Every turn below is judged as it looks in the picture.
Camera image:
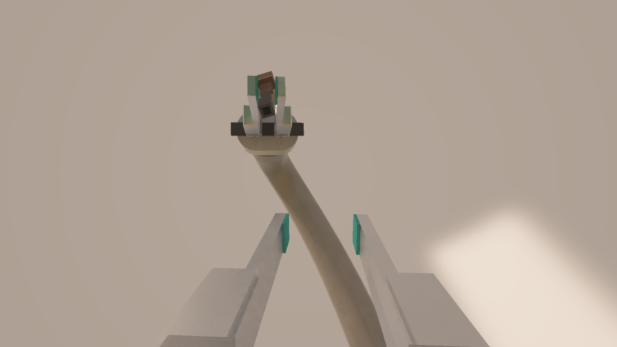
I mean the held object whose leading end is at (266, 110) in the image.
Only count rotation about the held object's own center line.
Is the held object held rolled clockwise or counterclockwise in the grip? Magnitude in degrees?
Counterclockwise, 18.3°
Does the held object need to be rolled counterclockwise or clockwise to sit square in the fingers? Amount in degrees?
Clockwise, 18.3°
